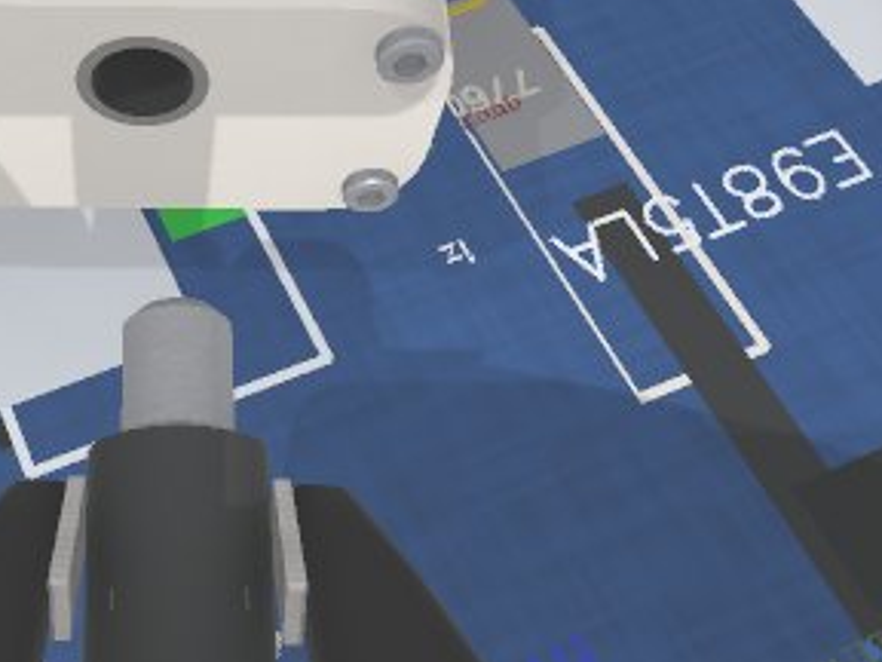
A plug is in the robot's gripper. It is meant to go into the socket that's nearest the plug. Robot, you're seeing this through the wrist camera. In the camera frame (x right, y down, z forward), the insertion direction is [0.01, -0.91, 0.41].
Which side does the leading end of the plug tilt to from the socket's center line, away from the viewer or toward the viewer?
Toward
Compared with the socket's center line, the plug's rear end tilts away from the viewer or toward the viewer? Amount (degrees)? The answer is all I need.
2 degrees away
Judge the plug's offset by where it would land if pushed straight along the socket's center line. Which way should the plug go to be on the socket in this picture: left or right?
left
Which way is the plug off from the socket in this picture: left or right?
right
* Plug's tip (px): (177, 314)
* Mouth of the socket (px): (142, 83)
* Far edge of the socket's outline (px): (142, 116)
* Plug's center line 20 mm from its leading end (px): (178, 521)
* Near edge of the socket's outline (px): (142, 47)
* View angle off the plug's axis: 64 degrees
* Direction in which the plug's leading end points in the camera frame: [-0.01, -0.93, 0.37]
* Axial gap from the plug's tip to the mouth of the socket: 27 mm
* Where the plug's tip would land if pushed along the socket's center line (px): (179, 84)
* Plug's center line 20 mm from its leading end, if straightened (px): (175, 518)
